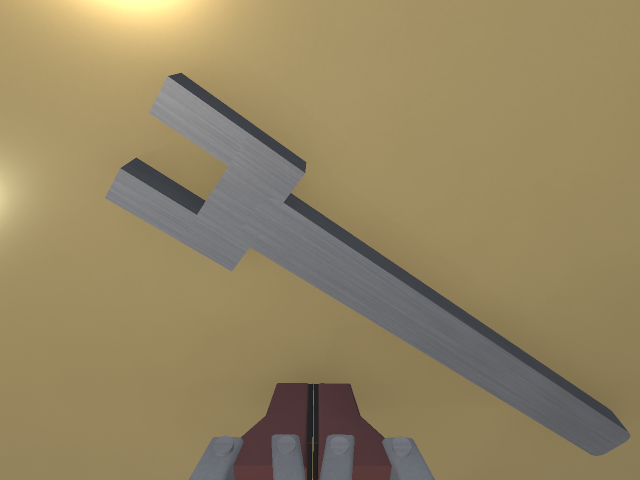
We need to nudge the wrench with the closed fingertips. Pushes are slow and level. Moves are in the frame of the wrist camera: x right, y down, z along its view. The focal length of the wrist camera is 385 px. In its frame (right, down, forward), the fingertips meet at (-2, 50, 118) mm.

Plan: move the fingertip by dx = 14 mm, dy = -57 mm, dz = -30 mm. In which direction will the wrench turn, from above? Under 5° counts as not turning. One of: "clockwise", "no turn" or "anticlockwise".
clockwise
